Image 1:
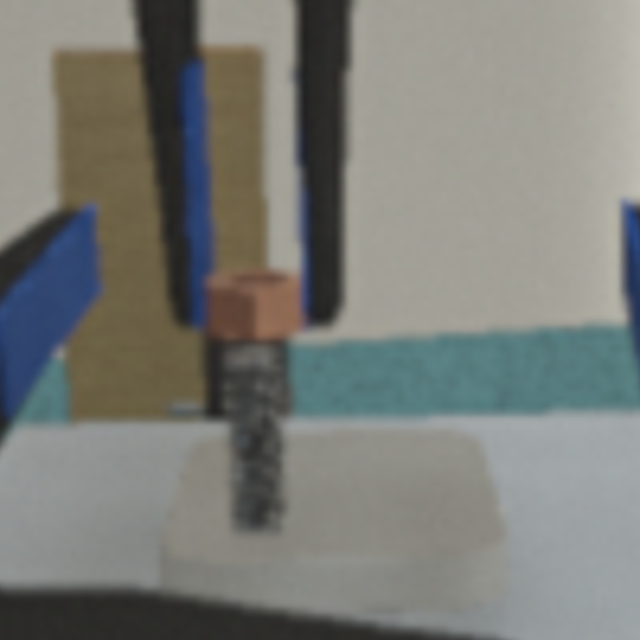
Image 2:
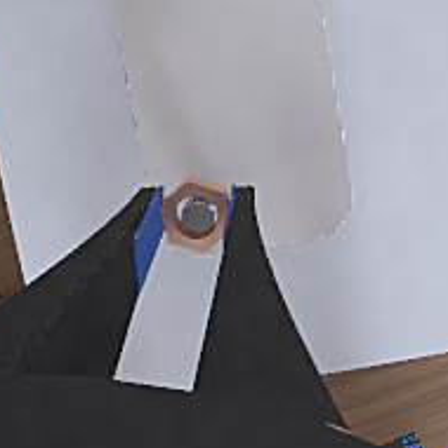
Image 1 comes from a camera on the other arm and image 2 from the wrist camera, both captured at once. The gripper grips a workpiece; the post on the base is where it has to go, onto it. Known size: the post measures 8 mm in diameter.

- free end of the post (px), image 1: [252, 352]
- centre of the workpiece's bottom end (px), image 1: [258, 328]
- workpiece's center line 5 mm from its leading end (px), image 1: [256, 292]
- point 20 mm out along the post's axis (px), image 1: [247, 202]
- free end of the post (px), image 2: [198, 220]
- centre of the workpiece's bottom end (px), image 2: [198, 210]
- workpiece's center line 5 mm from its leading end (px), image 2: [196, 215]
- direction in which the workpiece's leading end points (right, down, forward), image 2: [-0.01, -0.22, 0.97]
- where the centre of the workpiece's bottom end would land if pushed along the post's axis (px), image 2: [199, 207]
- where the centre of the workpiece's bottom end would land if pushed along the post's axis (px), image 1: [258, 348]

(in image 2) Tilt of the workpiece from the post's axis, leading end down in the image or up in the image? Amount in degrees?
up, 2 degrees

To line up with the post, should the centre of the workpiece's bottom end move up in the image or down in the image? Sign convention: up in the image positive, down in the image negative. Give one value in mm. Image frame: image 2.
-2.7
